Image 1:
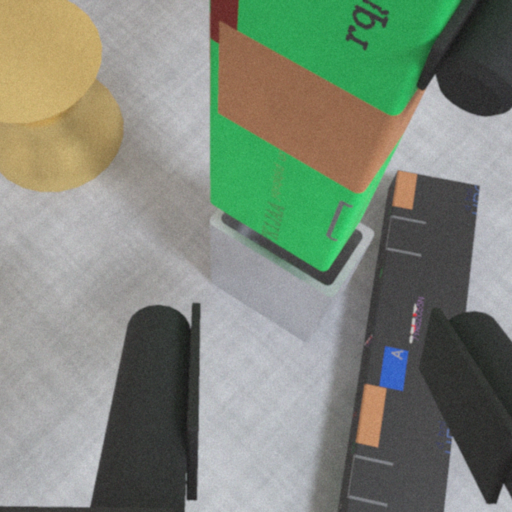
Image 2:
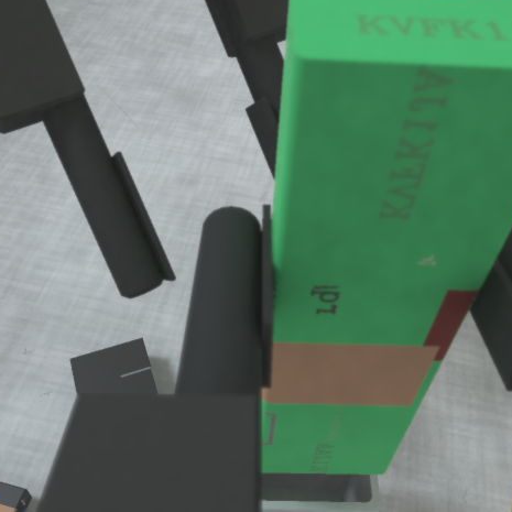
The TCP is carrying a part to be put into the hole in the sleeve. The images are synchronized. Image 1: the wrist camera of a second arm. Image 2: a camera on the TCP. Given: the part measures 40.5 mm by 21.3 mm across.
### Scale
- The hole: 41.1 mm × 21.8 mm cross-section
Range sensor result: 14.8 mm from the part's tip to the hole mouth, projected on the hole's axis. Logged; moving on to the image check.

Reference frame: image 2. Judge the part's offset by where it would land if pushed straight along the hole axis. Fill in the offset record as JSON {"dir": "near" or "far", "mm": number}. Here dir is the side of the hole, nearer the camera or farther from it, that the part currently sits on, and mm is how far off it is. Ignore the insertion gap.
{"dir": "far", "mm": 4}
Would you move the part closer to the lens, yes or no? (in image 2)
Yes
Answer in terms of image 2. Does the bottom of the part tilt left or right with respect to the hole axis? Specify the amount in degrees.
right, 1 degree
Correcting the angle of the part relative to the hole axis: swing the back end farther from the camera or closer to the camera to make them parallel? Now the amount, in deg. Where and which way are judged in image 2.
0 degrees
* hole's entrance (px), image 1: (291, 227)
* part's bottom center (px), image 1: (284, 209)
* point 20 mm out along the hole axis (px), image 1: (299, 197)
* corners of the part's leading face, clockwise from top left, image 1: (246, 149), (362, 217), (325, 273), (207, 201)
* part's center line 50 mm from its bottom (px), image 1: (309, 106)
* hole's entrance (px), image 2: (307, 466)
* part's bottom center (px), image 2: (319, 439)
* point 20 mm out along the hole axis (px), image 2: (314, 442)
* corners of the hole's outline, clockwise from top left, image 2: (246, 433), (365, 436), (372, 502), (244, 500)
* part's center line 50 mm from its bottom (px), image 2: (341, 359)
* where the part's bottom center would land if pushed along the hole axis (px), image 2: (314, 457)
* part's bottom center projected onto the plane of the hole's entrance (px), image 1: (280, 230)
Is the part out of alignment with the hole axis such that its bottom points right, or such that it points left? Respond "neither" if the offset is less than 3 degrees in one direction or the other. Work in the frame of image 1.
neither
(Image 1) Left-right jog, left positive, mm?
-3 mm
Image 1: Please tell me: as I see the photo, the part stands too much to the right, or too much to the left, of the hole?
Too much to the left
